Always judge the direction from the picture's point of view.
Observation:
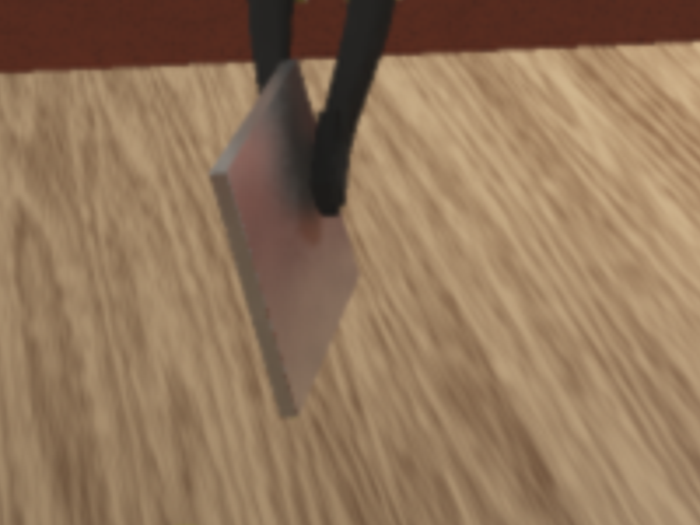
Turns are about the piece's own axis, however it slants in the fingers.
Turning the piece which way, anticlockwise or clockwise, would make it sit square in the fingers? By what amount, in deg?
Clockwise, 11.4°
